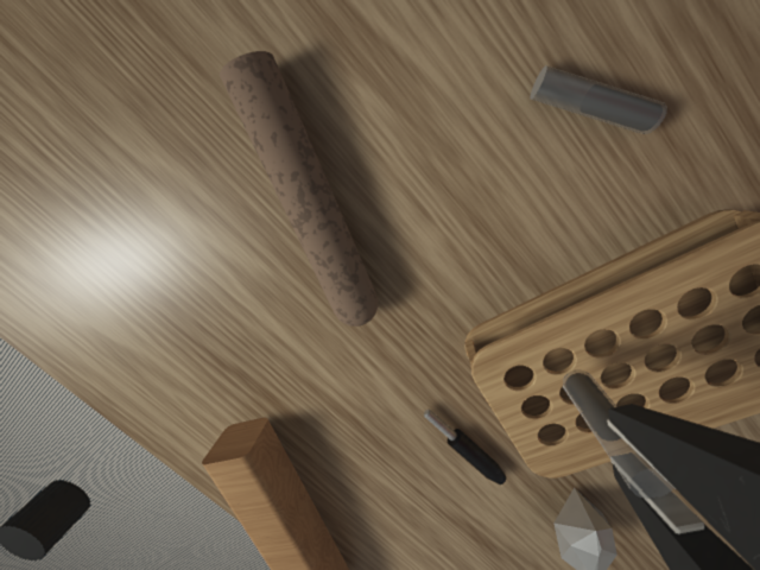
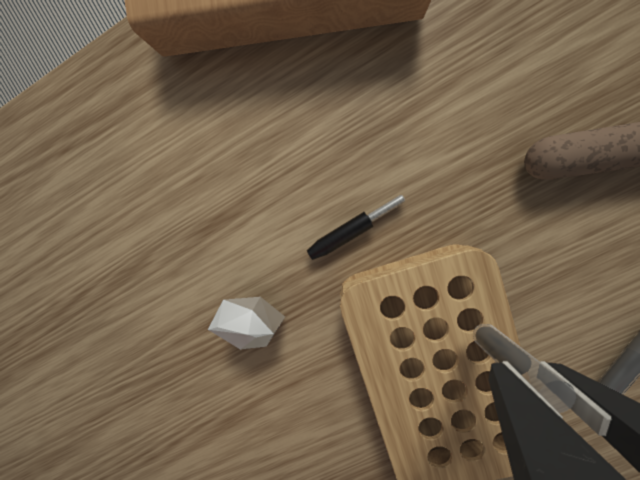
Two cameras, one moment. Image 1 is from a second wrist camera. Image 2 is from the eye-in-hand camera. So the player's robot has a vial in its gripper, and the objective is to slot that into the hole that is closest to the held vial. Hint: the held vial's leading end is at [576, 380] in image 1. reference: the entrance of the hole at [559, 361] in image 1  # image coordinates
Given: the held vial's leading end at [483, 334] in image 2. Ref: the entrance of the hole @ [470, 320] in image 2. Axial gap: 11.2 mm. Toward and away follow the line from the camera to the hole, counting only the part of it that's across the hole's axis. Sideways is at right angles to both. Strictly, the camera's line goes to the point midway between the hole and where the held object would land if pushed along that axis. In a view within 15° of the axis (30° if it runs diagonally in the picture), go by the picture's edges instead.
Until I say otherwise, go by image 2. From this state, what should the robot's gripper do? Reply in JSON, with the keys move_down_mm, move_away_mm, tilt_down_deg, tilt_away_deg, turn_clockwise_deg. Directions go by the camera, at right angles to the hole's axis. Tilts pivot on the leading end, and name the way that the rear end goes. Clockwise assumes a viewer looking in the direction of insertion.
{"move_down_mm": -0.5, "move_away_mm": -0.6, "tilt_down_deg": 0, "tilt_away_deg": 0, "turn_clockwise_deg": 0}
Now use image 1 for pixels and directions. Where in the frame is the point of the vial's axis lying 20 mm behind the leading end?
[610, 427]
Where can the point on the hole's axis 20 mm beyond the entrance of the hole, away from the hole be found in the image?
[587, 399]
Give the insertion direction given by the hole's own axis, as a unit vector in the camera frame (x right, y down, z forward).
[0.11, -0.35, 0.93]
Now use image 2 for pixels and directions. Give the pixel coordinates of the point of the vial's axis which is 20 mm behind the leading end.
[516, 362]
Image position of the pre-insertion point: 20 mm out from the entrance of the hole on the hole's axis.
[496, 343]
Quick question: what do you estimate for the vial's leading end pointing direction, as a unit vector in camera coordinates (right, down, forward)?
[0.08, -0.12, 0.99]
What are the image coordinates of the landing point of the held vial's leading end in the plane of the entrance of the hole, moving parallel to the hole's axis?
[470, 322]
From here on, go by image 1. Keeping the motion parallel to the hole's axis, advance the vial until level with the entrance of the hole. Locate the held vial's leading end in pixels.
[561, 361]
